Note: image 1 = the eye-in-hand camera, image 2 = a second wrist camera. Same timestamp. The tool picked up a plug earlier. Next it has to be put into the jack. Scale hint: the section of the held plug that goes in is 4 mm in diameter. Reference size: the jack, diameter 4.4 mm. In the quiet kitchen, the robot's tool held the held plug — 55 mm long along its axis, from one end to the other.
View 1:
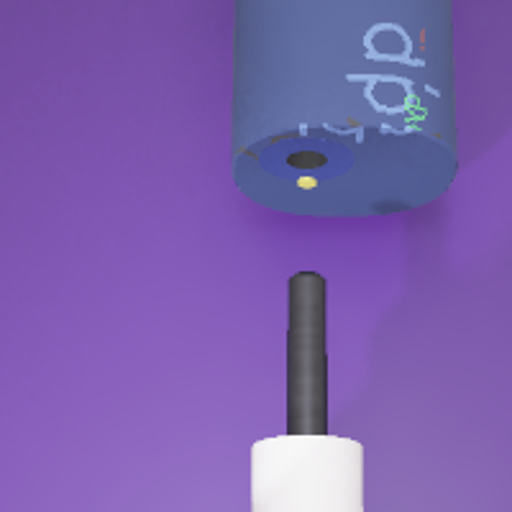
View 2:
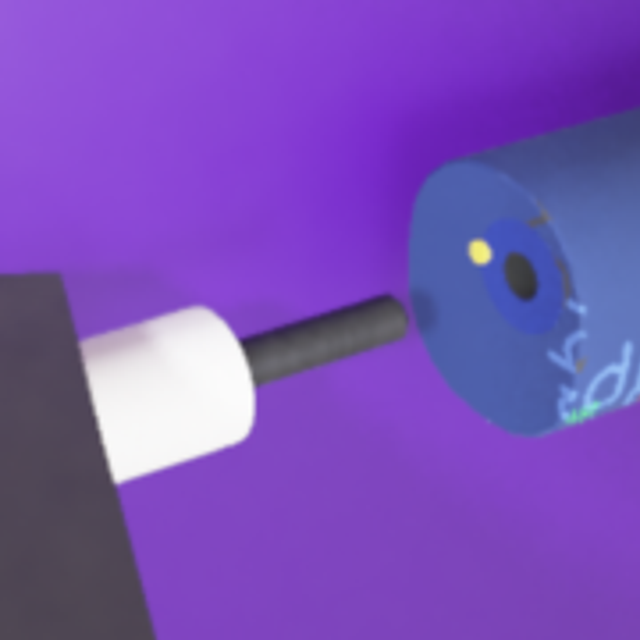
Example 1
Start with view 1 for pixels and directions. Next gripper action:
It's lined up and straight, so push it straight in.

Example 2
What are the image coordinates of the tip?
(307, 276)

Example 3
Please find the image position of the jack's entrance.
(306, 160)

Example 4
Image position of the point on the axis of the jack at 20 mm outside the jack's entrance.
(306, 341)

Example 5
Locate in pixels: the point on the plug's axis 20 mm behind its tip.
(307, 467)

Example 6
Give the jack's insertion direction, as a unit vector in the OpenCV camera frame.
[0.00, -0.97, 0.26]

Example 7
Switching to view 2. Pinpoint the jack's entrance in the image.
(520, 276)

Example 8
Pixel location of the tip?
(397, 315)

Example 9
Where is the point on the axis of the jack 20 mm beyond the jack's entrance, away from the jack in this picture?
(328, 337)

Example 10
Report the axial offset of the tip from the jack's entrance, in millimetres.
13.0 mm

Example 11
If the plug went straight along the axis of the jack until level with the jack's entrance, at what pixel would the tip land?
(520, 276)

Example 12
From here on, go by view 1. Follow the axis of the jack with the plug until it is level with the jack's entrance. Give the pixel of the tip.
(307, 160)

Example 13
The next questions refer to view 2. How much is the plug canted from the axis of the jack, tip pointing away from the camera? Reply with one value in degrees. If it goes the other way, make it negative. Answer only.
0

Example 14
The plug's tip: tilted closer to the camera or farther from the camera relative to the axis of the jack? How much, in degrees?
0°
